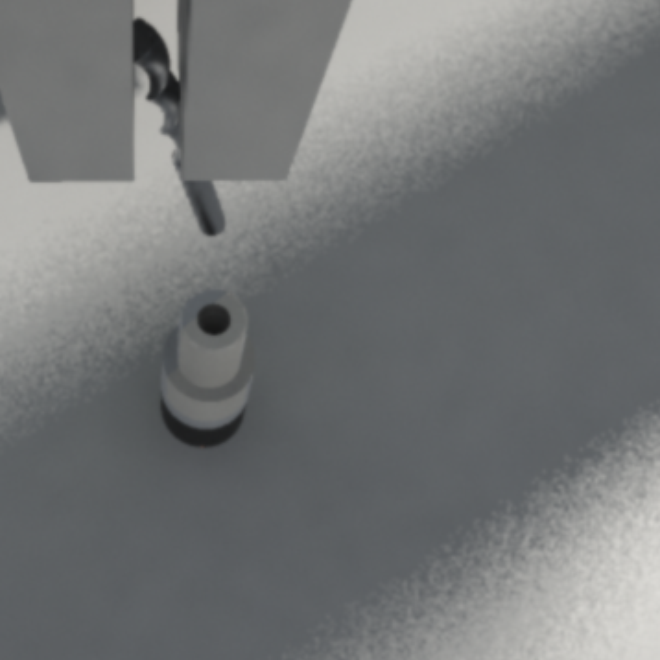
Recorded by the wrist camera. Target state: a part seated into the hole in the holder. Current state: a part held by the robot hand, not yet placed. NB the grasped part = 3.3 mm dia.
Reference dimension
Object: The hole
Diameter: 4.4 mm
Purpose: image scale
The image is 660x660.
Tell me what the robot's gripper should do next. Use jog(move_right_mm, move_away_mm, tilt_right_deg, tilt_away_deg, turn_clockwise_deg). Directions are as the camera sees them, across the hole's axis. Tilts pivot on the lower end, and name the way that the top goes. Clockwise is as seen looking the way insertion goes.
jog(1.6, -5.0, 8, 10, 0)
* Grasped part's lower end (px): (212, 223)
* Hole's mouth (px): (213, 319)
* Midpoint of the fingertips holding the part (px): (156, 91)
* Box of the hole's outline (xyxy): [196, 303, 230, 335]
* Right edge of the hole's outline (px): (230, 321)
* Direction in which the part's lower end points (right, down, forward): [0.16, 0.30, 0.94]
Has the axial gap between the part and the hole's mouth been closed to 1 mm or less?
No
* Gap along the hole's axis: 17.6 mm
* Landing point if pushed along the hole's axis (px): (206, 282)
